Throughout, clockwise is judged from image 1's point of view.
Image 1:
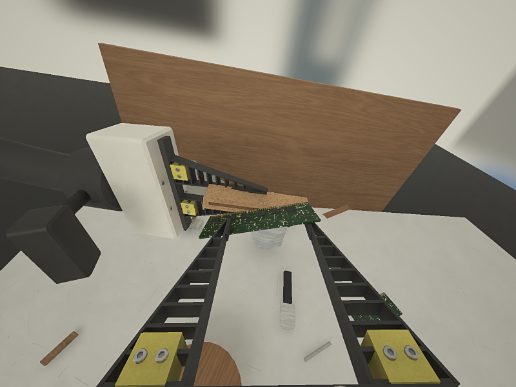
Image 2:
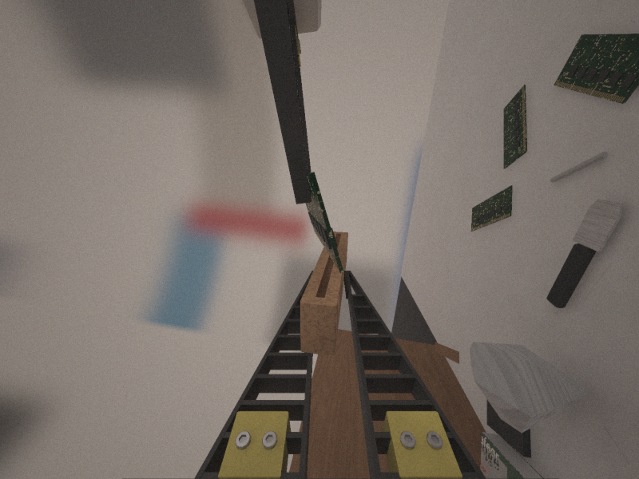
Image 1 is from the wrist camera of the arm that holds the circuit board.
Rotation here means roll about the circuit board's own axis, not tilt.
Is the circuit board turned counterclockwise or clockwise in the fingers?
counterclockwise

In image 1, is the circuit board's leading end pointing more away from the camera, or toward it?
away
